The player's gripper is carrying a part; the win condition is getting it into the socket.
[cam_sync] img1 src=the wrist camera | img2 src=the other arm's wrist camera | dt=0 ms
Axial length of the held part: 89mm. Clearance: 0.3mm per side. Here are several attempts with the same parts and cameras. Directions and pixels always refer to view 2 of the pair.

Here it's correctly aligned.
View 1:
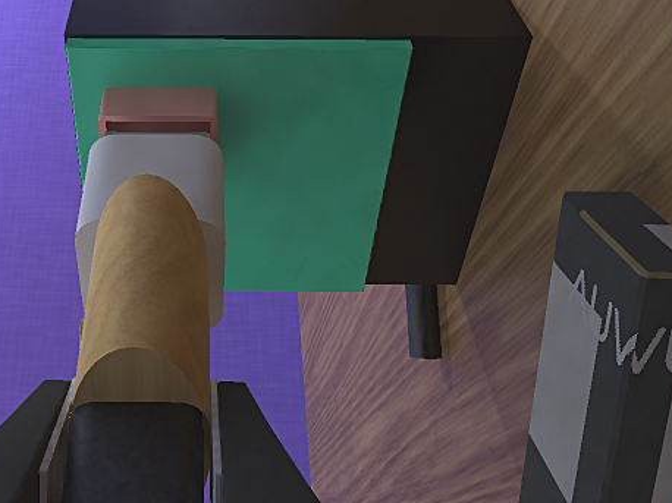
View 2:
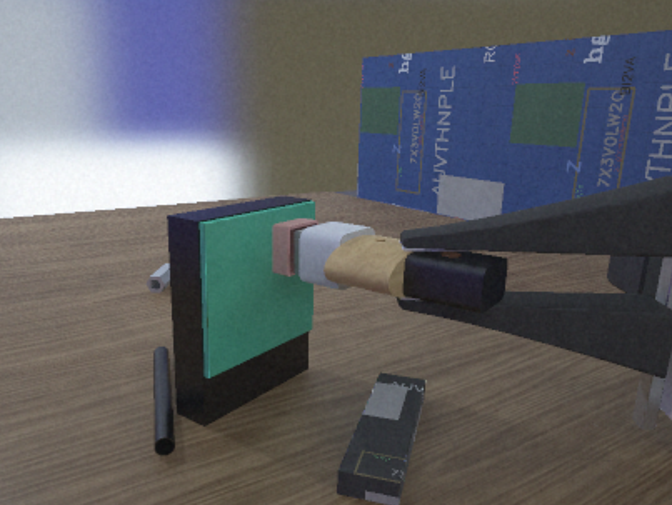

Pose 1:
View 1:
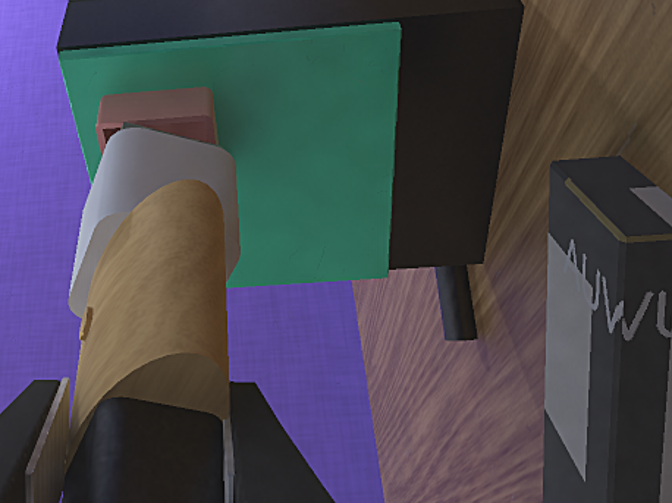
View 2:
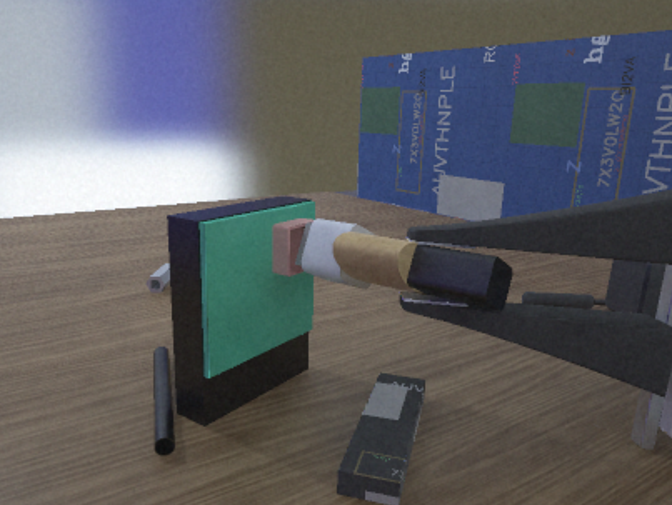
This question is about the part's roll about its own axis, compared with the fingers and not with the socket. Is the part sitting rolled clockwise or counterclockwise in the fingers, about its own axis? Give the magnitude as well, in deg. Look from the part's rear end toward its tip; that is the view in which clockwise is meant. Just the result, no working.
Clockwise, 18°

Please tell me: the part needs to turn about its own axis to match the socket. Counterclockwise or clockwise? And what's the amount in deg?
Counterclockwise, 25°

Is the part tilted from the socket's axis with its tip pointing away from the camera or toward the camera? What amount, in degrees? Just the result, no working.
0°

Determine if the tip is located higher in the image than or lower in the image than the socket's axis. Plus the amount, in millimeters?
Higher, 0.6 mm

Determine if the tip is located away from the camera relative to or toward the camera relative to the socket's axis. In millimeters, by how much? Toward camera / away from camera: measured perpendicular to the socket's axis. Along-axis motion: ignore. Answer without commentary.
Away, 1.8 mm

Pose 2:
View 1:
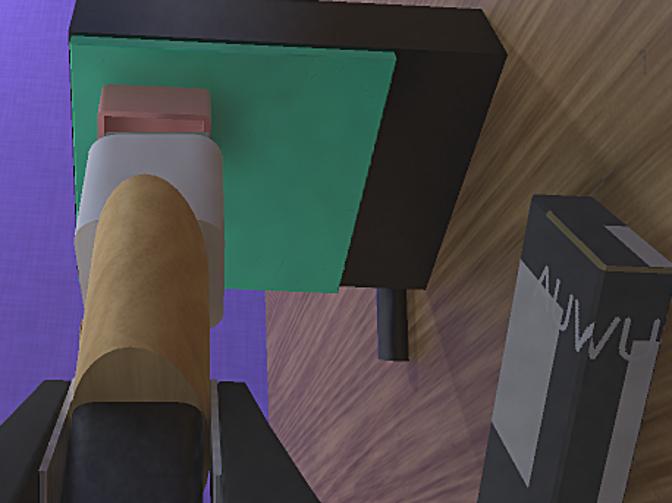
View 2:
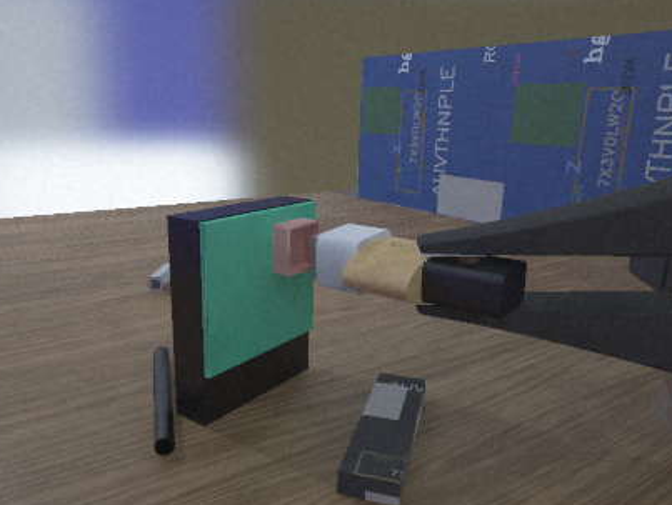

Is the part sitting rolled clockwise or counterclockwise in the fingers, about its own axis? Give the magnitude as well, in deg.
Counterclockwise, 1°

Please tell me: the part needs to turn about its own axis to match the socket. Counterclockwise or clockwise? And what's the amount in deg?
Clockwise, 4°

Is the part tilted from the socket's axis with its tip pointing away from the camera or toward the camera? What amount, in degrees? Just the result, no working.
Away, 1°

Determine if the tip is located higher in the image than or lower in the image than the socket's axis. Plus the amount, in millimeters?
Lower, 0.1 mm

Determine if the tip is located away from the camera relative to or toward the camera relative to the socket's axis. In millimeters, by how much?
Away, 4.9 mm
